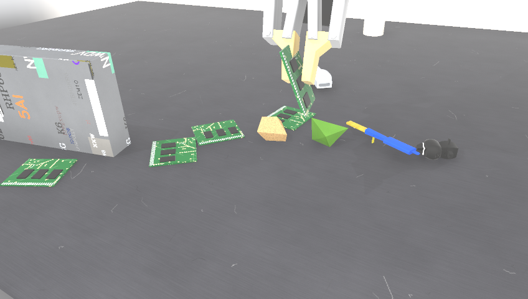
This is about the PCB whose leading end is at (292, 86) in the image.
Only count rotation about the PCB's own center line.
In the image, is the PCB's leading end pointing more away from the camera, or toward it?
Toward
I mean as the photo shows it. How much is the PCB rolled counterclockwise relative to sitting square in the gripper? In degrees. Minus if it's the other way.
21.9
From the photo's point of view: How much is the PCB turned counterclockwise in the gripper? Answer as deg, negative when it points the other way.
21.9
